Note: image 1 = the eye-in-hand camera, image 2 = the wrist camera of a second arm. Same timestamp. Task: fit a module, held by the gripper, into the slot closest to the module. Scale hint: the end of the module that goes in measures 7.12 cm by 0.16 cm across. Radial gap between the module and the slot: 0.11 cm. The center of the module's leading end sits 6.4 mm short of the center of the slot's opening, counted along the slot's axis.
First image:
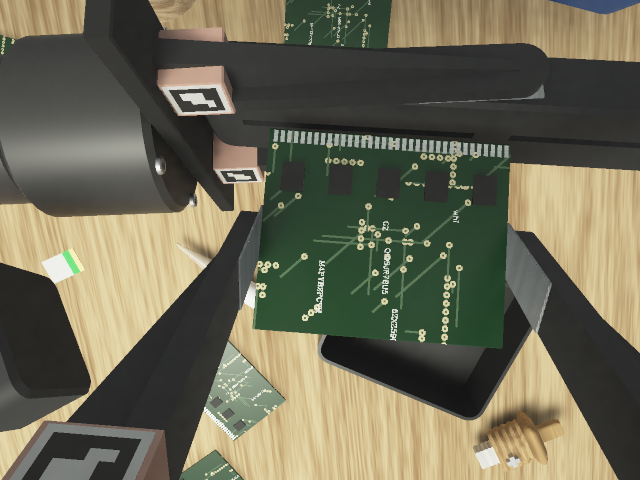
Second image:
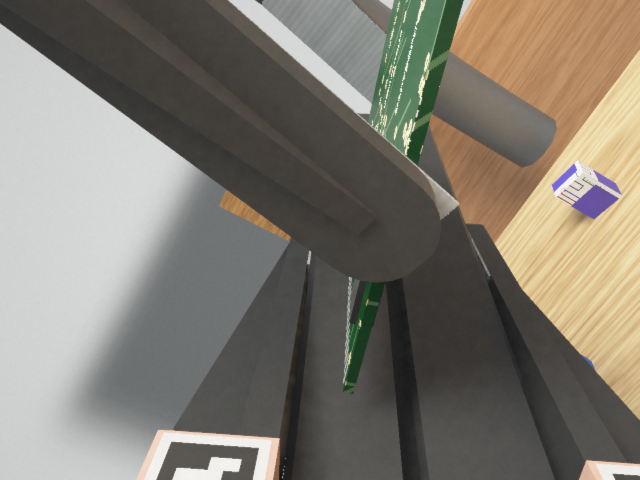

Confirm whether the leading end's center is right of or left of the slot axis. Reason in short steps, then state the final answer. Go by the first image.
Leading end at [389, 137], slot at [357, 129]
Gap along the axis ≈ 6.4 mm
Pushed straight in, it lands at [390, 117]
Its miss has a component of 32.6 px right
Scale that way ≈ 3.25 px/mm
Offset = 32.6 / 3.25 = 10.0 mm
Final answer: Right
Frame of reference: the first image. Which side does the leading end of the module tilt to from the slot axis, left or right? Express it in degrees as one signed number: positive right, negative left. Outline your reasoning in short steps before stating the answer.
Leading end at [389, 137]
50 mm back along its center line: [378, 306]
If it were straight, that would be at [380, 305]
The difference has a component of 1.4 px left
At about 3.57 px/mm, that's 1.4 / 3.57 = 0.4 mm
Its rear end leans asin(0.4 / 50) = 0° that way
Final answer: 0
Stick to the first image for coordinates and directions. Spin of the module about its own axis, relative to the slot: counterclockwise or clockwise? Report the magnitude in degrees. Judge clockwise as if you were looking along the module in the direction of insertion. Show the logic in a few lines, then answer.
Across its leading end, its midline runs from [275, 129] to [504, 145]
Matched to the slot, that would run from [275, 130] to [505, 144]
So it's rolled about 1° clockwise
Final answer: 1 deg clockwise
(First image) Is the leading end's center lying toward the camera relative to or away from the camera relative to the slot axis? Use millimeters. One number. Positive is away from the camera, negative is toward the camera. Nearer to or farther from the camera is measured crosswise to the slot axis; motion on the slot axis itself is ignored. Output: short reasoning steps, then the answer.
The first image: leading end at [389, 137], slot at [357, 129]
The second image: leading end at [353, 262], slot at [398, 318]
Let g be the gap along the axis, d the offset away from the first image's camera, and s the offset to the right in the first image
s ≈ 10.0 mm
In the first image it looks 1.8 mm out along the axis: 0.91 g + 0.42 d - 0.01 s = 1.8
In the second image it looks -11.0 mm across the axis (right is positive): 0.98 d - 0.21 s = -11.0
Solving: g = 6.3 mm, d = -9.1 mm
Final answer: -9.1
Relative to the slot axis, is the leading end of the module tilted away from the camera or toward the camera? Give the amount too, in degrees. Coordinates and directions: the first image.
7 deg toward
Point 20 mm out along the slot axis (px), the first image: [353, 188]
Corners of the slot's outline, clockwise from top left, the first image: [242, 119], [475, 133], [471, 138], [244, 124]
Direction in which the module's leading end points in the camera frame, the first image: [0.08, -0.99, 0.10]
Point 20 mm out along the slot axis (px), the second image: [411, 234]
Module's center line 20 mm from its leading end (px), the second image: [373, 177]
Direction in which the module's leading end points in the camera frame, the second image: [-0.15, 0.83, 0.54]
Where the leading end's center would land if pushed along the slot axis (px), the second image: [351, 286]
